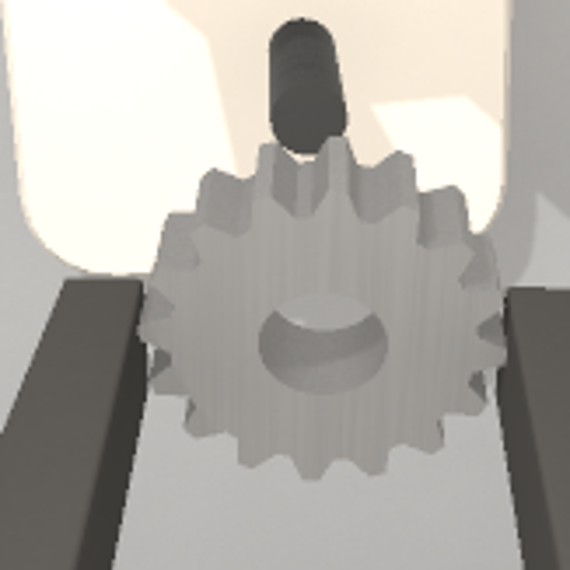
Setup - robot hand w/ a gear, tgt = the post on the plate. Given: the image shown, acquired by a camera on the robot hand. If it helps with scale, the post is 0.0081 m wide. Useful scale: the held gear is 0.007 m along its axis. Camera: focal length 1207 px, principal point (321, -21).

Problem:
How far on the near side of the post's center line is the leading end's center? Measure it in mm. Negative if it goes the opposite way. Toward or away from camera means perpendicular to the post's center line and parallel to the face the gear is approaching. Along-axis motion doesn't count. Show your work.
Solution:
Leading end at (324, 282), post at (309, 119)
Gap along the axis ≈ 29.4 mm
Pushed straight on, it lands at (309, 135)
Its miss has a component of 15.6 px to the far side
Scale that way ≈ 8.83 px/mm
Offset = 15.6 / 8.83 = 1.8 mm
Answer: -1.8
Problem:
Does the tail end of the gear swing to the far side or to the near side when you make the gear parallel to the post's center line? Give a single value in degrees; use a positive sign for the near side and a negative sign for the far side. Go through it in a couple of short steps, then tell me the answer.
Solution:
Leading end at (324, 282)
10 mm back along its center line: (322, 370)
If it were straight, that would be at (331, 354)
The difference has a component of 15.9 px to the far side
At about 11.77 px/mm, that's 15.9 / 11.77 = 1.4 mm
Its tail end leans asin(1.4 / 10) = 8° that way, so its leading end points to the near side
Answer: +8
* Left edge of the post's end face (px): (270, 123)
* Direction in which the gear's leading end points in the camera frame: [0.01, -0.42, 0.91]
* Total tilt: 9°
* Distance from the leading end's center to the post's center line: 1.8 mm
